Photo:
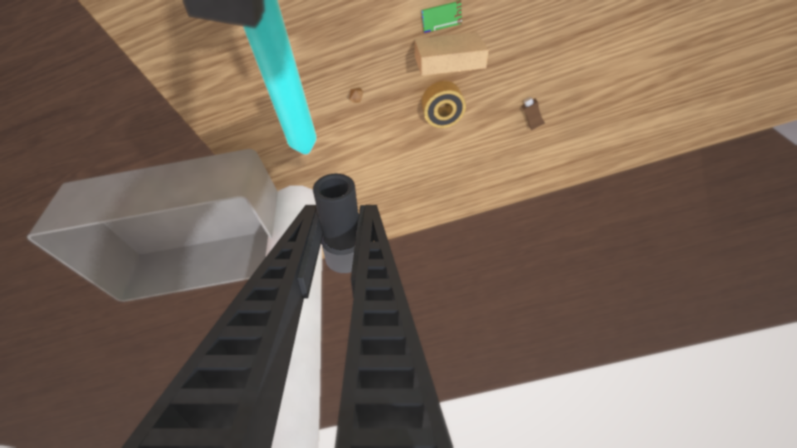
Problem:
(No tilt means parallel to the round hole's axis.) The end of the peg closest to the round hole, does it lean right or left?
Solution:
It leans right.

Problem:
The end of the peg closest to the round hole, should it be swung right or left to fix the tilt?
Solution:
It should be swung left.

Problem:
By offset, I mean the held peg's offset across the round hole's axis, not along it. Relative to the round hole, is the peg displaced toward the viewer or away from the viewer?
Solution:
Toward the viewer

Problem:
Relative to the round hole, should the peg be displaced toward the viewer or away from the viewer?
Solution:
Away from the viewer

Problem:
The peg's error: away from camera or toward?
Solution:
Toward the camera.

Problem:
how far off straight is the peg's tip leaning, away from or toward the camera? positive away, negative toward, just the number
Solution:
+10°

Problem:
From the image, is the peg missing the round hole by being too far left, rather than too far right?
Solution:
Yes

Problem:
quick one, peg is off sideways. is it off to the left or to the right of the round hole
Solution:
to the left
